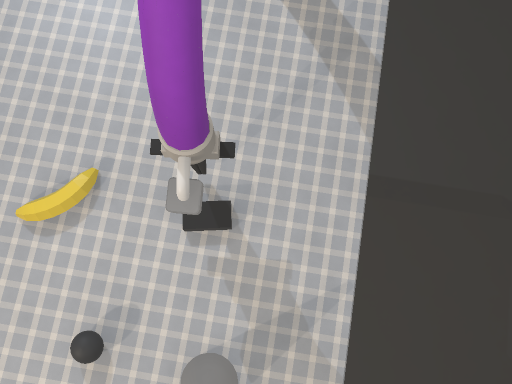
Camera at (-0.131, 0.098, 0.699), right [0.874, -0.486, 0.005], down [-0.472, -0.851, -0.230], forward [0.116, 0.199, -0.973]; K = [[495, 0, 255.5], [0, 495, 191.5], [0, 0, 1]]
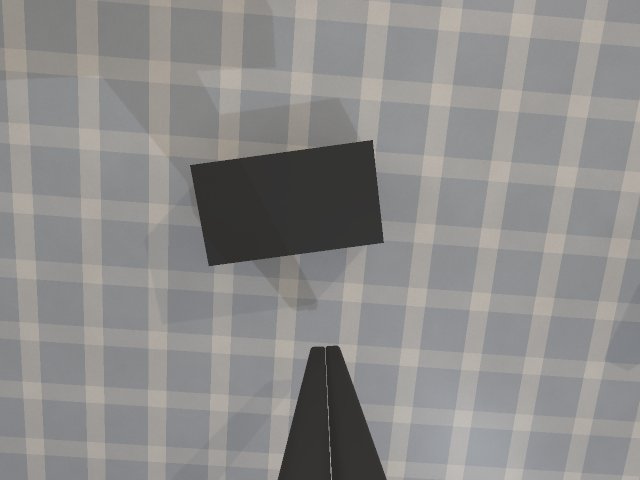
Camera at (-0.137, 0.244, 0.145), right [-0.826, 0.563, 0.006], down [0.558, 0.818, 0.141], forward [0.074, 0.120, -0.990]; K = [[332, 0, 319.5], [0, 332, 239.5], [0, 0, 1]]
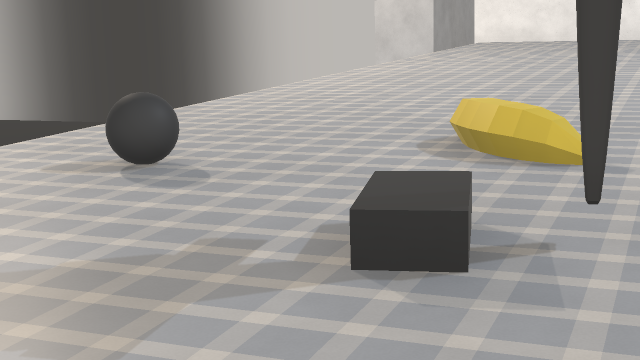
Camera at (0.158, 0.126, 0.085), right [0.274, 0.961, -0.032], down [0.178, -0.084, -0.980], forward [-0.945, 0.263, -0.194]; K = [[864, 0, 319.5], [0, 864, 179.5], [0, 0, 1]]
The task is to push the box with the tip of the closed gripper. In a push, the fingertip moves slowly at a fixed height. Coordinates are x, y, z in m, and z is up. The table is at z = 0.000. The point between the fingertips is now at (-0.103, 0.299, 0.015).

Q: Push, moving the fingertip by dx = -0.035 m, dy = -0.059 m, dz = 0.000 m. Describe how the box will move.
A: It slides, and turns counterclockwise by about 25° (seen from above).
